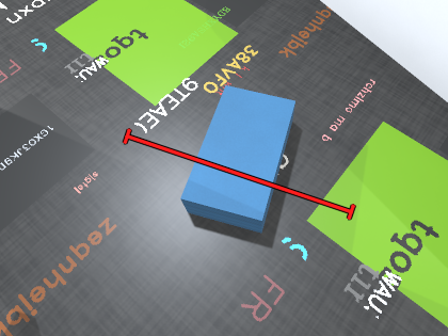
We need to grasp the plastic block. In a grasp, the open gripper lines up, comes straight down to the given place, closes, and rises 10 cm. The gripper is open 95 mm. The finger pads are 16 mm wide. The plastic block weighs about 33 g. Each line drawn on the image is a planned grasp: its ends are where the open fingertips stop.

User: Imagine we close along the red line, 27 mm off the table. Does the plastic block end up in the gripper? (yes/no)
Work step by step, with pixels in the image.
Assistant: Open fingertips: (127, 136) and (351, 211)
Way in: clear.
Between the pads: nothing. They close 9 mm short of it.
Answer: no
